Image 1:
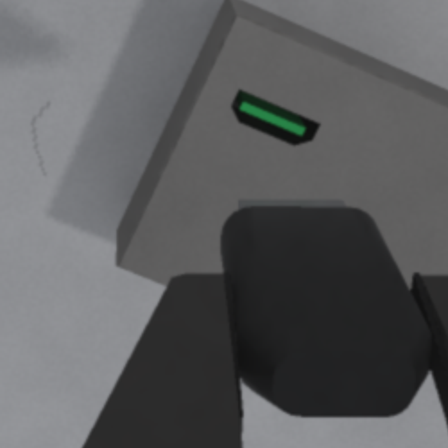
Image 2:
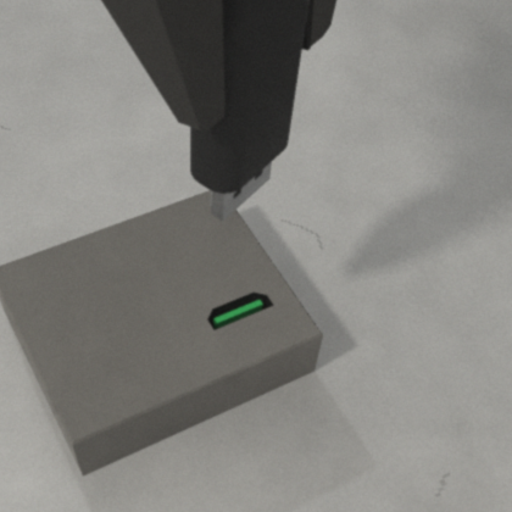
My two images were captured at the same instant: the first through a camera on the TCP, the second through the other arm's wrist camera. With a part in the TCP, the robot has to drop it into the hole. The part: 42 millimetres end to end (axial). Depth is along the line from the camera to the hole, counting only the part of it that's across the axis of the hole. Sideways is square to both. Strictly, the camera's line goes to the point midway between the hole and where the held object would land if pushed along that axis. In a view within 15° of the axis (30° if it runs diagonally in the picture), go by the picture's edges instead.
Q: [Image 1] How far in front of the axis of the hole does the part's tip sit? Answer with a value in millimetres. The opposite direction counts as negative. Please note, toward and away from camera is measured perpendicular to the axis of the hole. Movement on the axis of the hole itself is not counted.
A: -2
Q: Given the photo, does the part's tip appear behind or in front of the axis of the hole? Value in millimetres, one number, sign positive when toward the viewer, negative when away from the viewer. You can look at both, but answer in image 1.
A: -2
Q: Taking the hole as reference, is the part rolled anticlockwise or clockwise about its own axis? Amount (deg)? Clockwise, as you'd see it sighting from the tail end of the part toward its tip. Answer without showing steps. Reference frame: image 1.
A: Anticlockwise, 24°
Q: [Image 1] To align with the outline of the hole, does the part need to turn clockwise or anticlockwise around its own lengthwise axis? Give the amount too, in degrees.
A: Clockwise, 24°
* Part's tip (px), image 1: x=290, y=214
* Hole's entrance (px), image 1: x=273, y=120
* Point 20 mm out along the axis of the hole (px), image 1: x=291, y=163
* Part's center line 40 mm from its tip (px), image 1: x=339, y=371
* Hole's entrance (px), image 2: x=238, y=309
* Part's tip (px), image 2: x=236, y=194
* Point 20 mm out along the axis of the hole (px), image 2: x=242, y=248
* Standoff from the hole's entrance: 31 mm
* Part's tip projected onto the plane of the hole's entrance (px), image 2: x=231, y=296
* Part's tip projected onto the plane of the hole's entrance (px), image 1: x=262, y=139
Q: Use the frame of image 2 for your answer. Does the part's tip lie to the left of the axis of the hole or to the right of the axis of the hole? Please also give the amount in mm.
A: Left, 2 mm
